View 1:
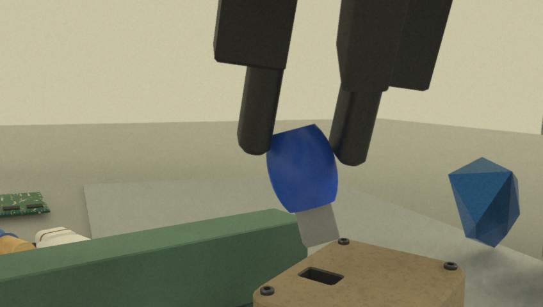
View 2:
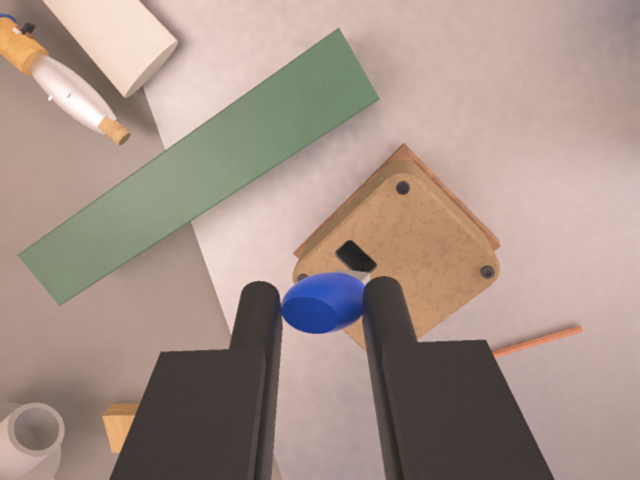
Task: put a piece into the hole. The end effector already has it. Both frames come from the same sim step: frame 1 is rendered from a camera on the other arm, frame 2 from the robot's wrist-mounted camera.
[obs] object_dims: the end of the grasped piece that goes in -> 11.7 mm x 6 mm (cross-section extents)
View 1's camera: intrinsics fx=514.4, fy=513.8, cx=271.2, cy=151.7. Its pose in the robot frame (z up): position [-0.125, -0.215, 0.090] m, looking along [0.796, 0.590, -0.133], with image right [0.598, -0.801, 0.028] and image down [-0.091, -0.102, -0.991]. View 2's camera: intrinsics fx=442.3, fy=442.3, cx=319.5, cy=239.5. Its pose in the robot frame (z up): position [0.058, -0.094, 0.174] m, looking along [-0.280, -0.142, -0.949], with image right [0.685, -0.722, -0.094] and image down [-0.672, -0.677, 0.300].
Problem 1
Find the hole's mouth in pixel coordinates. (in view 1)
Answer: (320, 275)

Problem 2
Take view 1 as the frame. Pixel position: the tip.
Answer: (321, 241)

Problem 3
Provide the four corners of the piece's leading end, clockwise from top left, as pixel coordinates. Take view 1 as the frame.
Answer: (303, 244), (335, 235), (339, 238), (306, 248)

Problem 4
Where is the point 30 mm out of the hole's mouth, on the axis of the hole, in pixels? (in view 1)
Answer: (319, 189)

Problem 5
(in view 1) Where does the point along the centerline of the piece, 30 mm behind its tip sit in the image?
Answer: (298, 153)

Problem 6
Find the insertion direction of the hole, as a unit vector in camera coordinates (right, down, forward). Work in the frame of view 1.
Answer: [0.03, 0.98, 0.20]

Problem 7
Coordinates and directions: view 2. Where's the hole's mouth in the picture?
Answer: (355, 259)

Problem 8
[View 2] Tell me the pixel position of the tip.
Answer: (352, 279)

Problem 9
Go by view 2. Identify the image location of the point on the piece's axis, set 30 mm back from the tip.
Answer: (320, 306)

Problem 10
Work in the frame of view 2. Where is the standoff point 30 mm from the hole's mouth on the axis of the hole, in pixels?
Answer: (347, 300)

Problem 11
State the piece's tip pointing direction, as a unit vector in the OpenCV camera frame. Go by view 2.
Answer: [0.36, -0.16, 0.92]

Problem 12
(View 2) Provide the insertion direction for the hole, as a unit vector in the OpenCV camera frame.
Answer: [0.16, -0.36, 0.92]

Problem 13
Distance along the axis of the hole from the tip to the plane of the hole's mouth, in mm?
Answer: 12.6 mm

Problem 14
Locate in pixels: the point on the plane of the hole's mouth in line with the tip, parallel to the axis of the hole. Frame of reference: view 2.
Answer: (356, 263)

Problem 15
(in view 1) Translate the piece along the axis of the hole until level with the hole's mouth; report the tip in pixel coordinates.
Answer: (321, 277)

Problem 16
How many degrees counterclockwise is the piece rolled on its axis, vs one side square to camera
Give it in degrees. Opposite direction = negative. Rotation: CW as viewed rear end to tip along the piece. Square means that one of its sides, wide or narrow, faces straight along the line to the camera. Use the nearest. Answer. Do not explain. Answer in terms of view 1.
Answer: 8

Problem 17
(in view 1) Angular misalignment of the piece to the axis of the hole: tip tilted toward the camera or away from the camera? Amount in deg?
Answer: toward, 9 degrees

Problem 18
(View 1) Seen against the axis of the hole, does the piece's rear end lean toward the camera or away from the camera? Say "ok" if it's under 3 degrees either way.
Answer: away

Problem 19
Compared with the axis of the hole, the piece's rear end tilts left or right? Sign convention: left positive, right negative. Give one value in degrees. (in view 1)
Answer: 14

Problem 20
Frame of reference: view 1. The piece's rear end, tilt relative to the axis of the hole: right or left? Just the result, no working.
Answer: left

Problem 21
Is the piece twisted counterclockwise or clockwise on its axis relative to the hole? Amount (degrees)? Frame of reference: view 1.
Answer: counterclockwise, 44 degrees

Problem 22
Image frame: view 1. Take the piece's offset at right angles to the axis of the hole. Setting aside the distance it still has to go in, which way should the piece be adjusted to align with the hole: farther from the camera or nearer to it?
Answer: Farther
